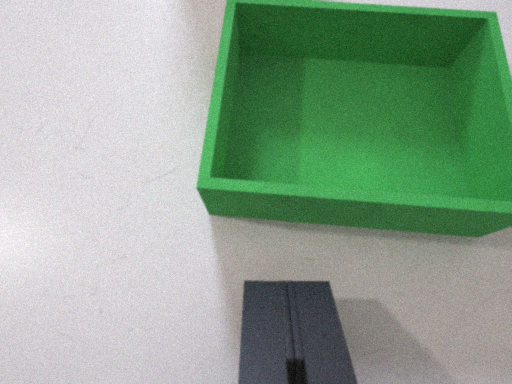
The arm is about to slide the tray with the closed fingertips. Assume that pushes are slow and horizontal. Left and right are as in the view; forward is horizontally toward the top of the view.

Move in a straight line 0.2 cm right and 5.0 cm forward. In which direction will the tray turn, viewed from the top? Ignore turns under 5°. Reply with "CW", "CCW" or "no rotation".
CW

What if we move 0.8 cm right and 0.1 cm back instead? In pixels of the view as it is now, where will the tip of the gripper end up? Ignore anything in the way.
(307, 308)

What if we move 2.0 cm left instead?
(227, 304)

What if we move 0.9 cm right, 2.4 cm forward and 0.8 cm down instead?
(304, 241)

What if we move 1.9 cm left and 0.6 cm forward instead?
(232, 287)

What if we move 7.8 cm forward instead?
(279, 115)

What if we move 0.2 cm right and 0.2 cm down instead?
(289, 304)
